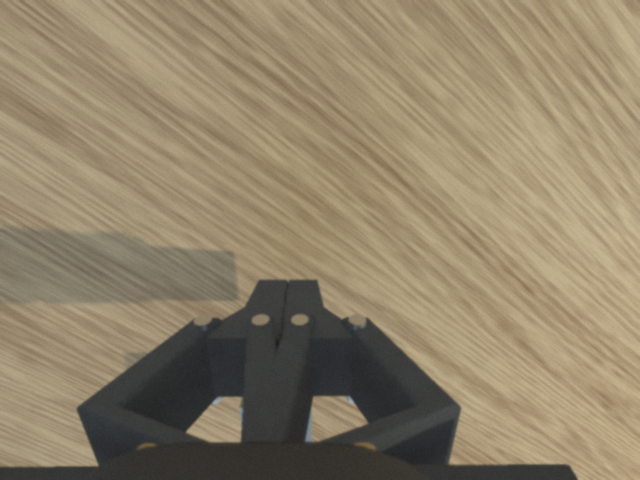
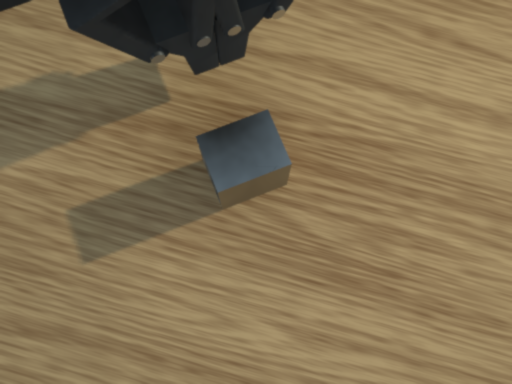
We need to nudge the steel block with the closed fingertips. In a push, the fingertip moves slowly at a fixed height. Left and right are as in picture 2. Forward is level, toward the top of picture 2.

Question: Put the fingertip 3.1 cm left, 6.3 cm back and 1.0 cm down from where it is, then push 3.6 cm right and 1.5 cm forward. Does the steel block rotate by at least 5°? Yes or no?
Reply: No
